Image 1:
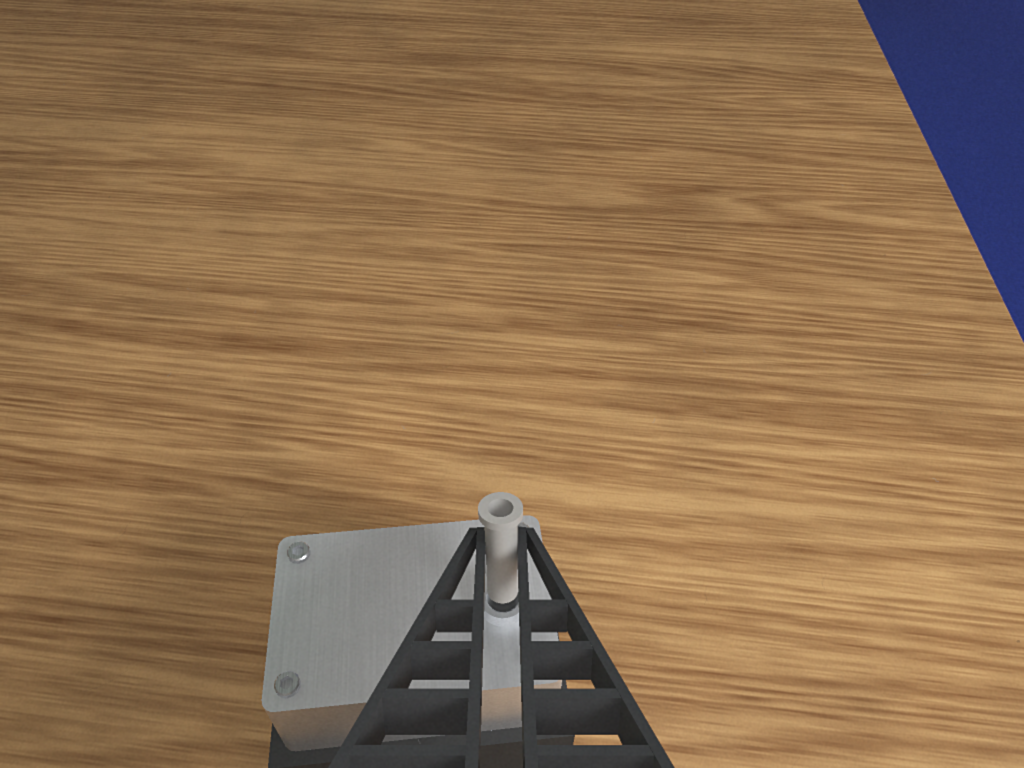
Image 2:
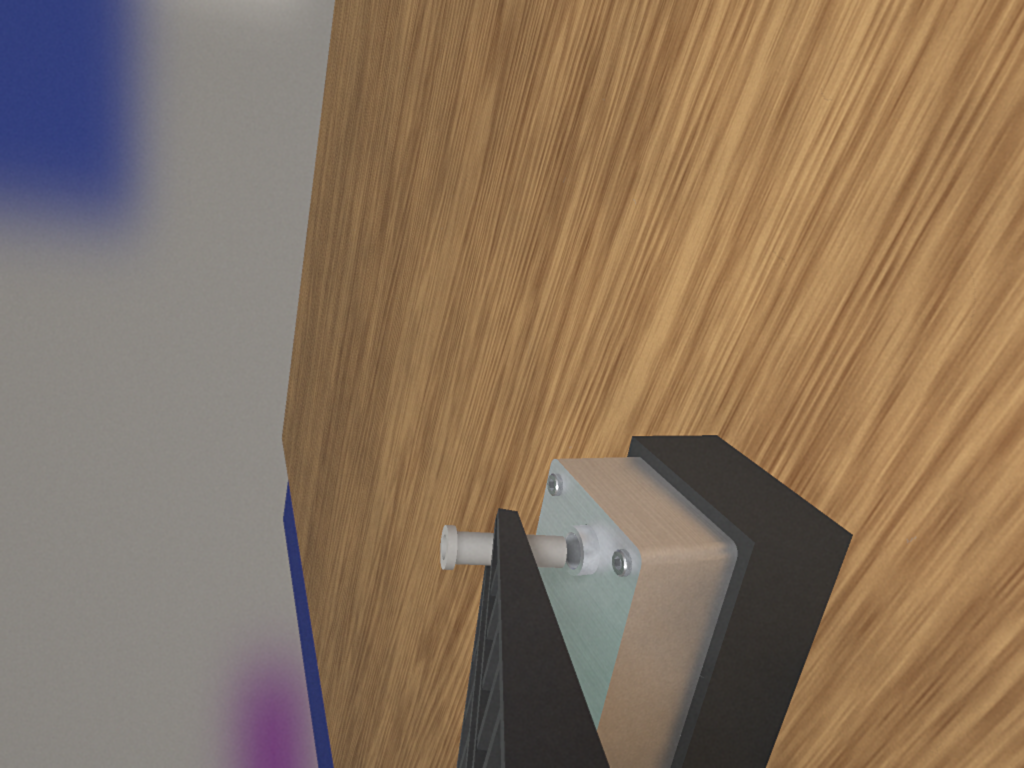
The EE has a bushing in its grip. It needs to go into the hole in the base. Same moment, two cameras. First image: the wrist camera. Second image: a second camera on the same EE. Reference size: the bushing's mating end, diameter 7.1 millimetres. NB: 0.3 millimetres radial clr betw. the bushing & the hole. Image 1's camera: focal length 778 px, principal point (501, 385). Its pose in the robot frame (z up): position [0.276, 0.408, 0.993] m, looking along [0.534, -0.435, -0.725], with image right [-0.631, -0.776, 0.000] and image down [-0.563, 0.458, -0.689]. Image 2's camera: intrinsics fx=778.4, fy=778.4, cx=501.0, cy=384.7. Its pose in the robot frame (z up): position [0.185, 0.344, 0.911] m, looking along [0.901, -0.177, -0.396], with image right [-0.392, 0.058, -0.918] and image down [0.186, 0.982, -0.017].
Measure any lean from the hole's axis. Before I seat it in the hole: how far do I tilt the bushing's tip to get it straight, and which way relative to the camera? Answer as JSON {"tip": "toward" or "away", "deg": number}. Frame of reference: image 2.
{"tip": "away", "deg": 9}
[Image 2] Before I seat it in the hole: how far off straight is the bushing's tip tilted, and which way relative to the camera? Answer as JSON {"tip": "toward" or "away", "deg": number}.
{"tip": "toward", "deg": 9}
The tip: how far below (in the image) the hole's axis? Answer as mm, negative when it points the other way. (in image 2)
0
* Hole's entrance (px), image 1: (502, 596)
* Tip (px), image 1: (502, 590)
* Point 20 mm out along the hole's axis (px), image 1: (503, 550)
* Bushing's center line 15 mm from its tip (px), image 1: (501, 546)
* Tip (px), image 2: (561, 551)
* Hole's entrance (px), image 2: (571, 550)
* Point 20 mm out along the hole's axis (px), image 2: (490, 556)
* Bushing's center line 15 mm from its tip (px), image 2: (497, 549)
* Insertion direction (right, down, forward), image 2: [0.92, 0.02, 0.40]
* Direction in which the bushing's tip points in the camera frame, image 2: [0.97, 0.09, 0.23]
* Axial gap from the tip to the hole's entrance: 3 mm
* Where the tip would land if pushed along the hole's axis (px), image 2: (571, 551)
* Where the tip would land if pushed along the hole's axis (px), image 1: (502, 596)
